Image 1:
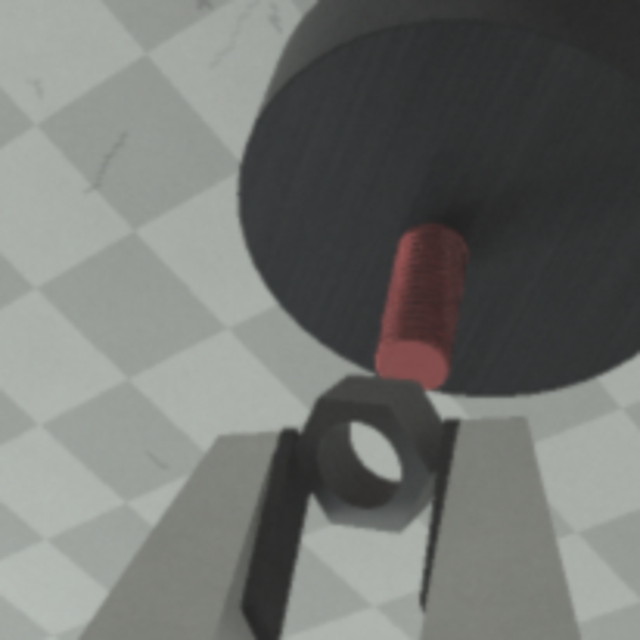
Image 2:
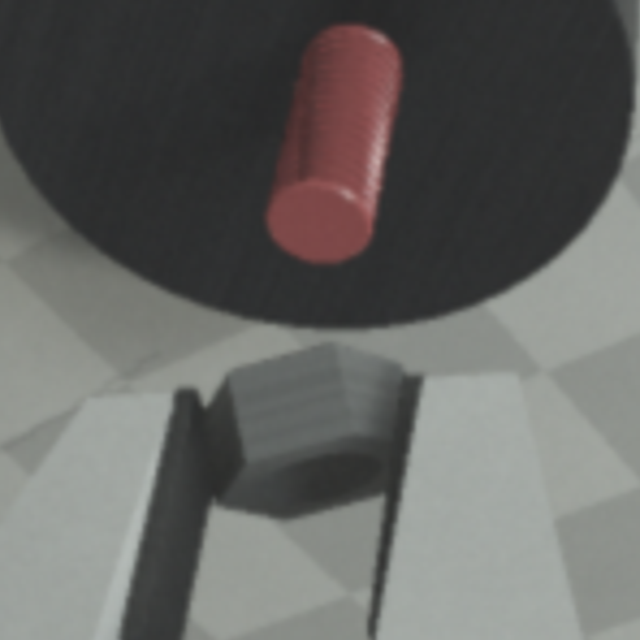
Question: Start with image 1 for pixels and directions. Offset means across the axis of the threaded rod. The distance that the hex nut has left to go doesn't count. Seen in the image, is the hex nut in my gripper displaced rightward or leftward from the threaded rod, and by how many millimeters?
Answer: Leftward, 1 mm
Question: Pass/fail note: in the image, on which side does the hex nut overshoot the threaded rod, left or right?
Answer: Left
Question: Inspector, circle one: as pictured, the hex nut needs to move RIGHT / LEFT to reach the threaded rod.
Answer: Right
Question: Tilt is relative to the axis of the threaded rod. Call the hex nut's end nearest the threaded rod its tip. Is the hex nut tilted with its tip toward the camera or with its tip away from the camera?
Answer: It's tilted 19° with its tip away from the camera.
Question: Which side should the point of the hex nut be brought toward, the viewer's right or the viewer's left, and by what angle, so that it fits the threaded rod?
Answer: The viewer's left, 21°
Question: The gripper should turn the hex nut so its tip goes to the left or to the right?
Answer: So the tip goes to the left.
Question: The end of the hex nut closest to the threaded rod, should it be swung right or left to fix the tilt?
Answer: It should be swung left.
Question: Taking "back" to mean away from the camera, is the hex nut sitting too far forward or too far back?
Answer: too far forward
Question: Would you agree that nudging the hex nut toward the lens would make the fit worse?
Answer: Yes
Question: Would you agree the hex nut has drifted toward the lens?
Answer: Yes
